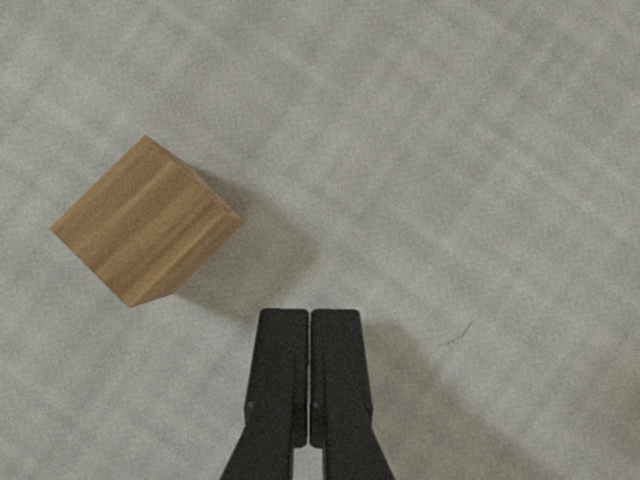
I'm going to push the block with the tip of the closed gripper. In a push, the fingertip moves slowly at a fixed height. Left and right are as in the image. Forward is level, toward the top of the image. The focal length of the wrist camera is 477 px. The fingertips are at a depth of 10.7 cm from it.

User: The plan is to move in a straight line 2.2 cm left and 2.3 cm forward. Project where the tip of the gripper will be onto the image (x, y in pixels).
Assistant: (210, 223)

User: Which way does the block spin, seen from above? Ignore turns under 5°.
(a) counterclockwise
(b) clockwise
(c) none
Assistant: a
